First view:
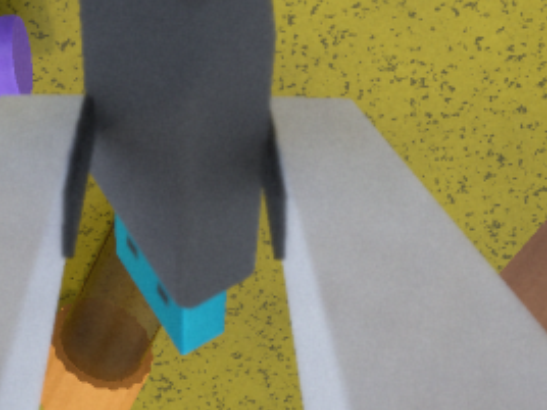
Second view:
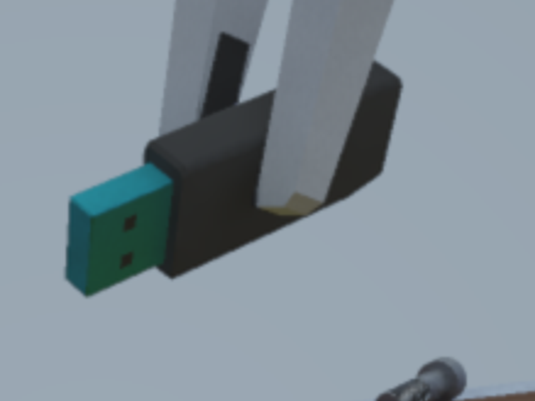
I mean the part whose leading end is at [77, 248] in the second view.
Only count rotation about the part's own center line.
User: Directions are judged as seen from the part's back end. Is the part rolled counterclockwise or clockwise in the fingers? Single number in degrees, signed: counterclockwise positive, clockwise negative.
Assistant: 32
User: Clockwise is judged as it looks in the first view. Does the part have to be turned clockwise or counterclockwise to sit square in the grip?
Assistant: Clockwise
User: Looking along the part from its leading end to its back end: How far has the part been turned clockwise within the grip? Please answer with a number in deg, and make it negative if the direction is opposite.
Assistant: 32
